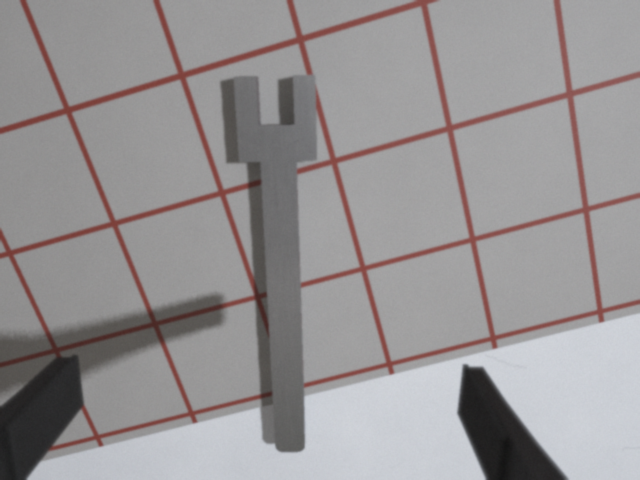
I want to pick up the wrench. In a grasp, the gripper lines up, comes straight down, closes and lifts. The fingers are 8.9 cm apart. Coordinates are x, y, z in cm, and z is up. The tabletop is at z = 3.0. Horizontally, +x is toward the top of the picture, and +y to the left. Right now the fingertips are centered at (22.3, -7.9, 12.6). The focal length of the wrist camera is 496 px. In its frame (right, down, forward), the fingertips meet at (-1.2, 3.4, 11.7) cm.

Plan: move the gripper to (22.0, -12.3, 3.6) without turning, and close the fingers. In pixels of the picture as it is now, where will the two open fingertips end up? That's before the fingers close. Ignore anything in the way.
(291, 266) and (506, 271)

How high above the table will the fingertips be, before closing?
0.6 cm

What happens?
A finger hits the wrench on the way in.

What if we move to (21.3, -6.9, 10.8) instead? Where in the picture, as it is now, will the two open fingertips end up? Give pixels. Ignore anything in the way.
(83, 374) and (405, 382)

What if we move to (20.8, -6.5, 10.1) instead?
(82, 376) and (386, 383)
